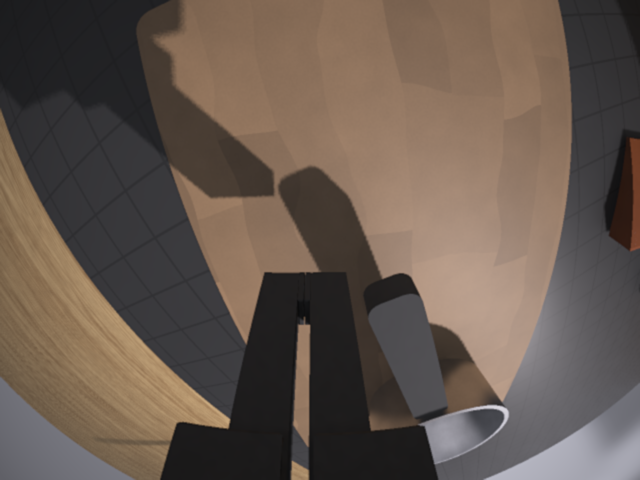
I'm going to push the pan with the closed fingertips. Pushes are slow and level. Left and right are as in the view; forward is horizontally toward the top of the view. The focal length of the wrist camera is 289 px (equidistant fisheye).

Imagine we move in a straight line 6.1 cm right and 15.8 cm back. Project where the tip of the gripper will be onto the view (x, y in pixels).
(392, 442)

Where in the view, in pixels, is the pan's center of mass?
(430, 409)

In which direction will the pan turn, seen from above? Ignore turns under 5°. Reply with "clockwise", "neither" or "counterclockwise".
counterclockwise
